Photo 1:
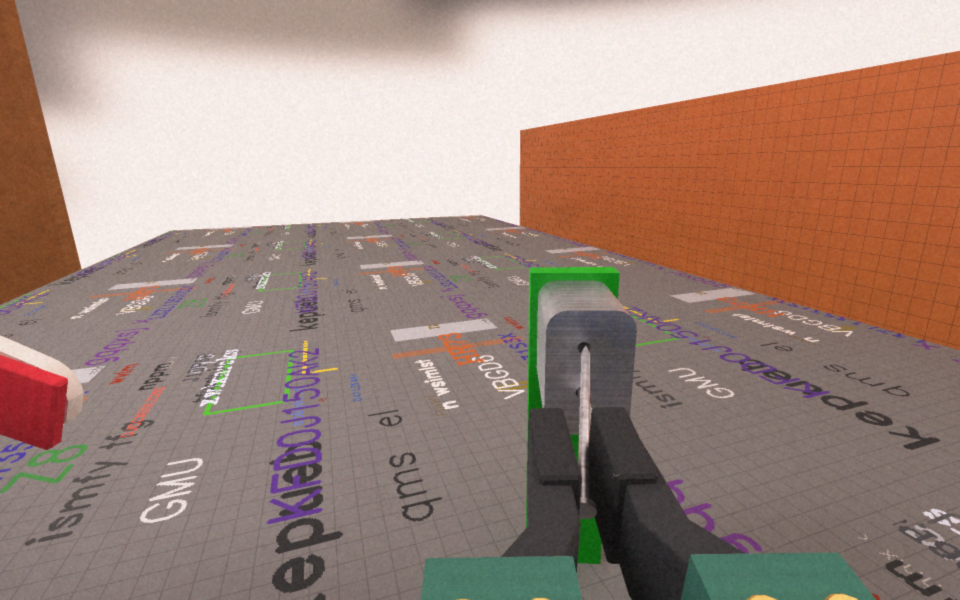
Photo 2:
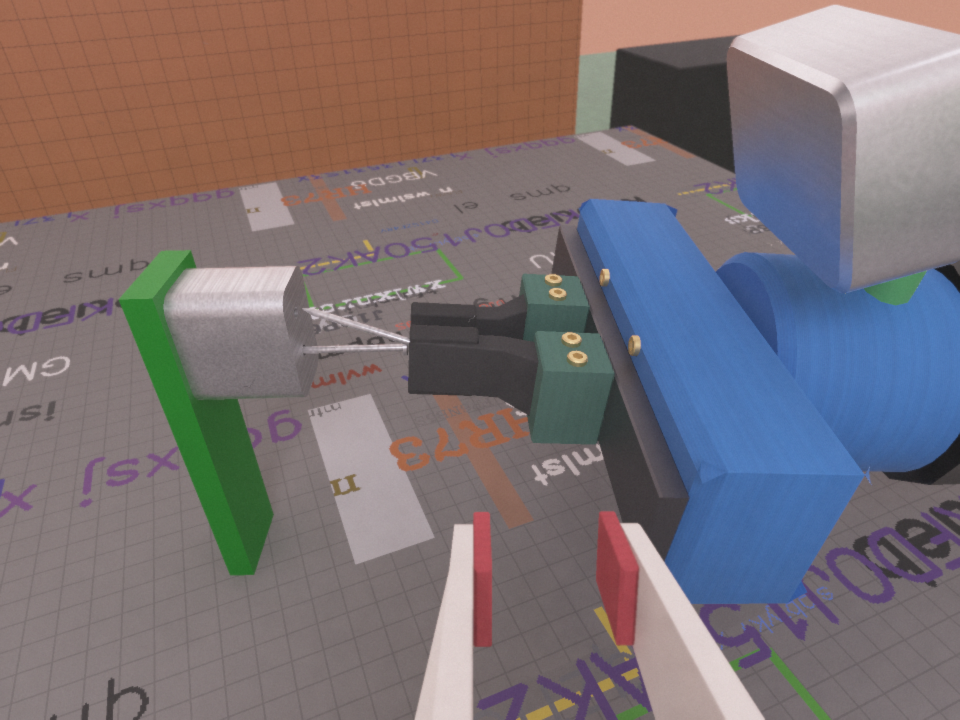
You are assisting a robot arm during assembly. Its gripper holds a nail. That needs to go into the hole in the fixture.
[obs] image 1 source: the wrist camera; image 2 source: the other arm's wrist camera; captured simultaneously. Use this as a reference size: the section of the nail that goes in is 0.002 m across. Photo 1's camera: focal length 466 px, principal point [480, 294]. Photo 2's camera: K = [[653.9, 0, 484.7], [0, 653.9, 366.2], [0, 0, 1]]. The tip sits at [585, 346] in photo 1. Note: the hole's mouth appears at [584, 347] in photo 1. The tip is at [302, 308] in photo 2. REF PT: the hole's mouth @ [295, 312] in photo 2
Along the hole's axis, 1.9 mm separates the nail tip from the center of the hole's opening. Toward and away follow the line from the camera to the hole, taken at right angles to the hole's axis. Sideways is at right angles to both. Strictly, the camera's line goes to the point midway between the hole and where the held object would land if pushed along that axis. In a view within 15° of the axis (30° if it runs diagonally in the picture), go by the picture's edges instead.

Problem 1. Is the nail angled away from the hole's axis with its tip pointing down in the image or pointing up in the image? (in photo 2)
up
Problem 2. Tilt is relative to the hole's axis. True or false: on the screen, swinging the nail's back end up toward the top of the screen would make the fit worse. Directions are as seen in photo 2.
False
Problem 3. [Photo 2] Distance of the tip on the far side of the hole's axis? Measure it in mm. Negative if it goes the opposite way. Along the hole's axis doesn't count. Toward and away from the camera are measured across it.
-1
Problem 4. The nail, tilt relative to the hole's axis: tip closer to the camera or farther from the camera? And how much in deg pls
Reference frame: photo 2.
closer, 1 deg
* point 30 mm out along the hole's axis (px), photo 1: [610, 410]
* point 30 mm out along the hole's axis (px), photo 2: [408, 310]
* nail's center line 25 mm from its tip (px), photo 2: [393, 336]
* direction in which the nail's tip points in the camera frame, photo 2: [-0.95, -0.30, -0.04]
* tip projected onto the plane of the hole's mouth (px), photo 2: [295, 308]
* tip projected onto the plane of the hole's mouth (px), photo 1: [584, 343]
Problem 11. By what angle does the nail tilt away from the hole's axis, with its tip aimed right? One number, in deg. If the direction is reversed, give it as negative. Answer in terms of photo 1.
15
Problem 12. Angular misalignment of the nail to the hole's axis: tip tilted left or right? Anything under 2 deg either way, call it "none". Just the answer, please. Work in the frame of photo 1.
right
